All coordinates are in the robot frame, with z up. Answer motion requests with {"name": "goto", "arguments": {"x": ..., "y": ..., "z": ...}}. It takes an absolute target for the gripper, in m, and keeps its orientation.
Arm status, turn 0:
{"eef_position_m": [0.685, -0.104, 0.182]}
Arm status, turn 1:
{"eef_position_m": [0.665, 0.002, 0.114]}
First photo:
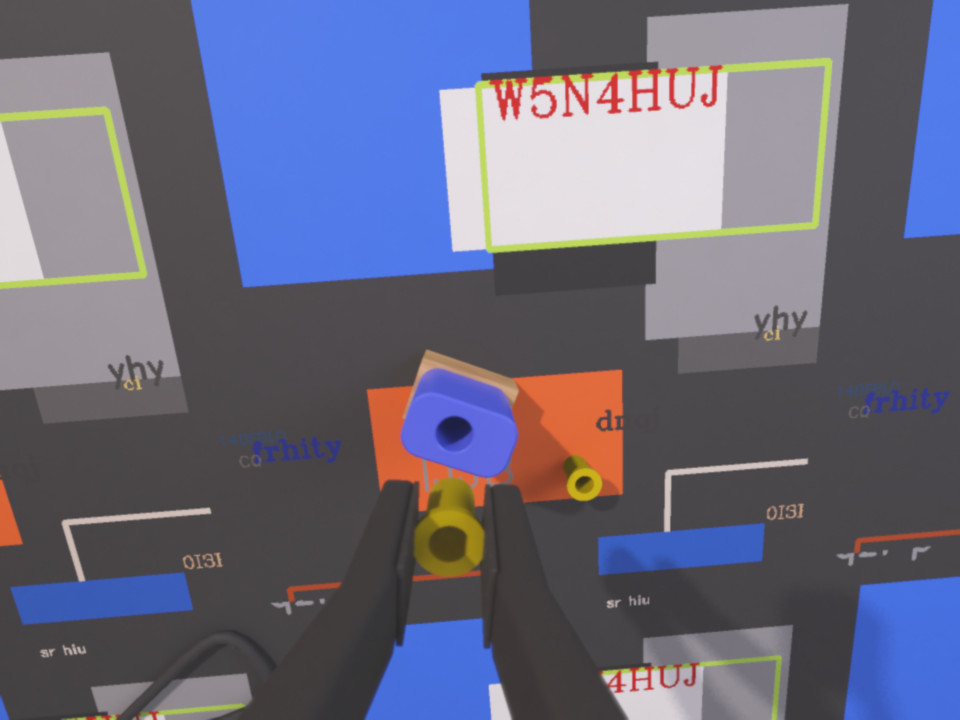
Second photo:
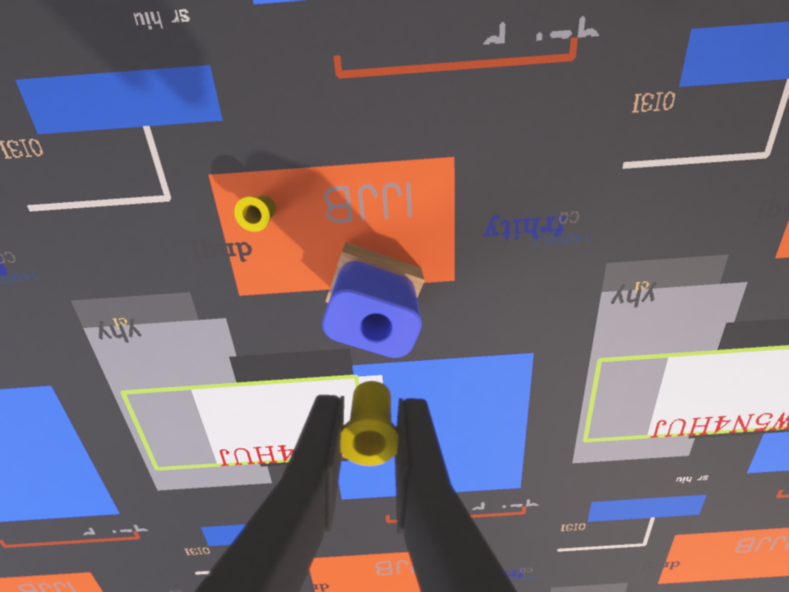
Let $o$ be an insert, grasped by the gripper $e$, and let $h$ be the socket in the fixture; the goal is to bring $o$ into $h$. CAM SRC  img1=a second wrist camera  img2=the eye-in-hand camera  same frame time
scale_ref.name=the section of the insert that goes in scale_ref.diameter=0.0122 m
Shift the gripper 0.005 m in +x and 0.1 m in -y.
{"name": "goto", "arguments": {"x": 0.670, "y": -0.098, "z": 0.114}}

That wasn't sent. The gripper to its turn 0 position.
{"name": "goto", "arguments": {"x": 0.685, "y": -0.104, "z": 0.182}}
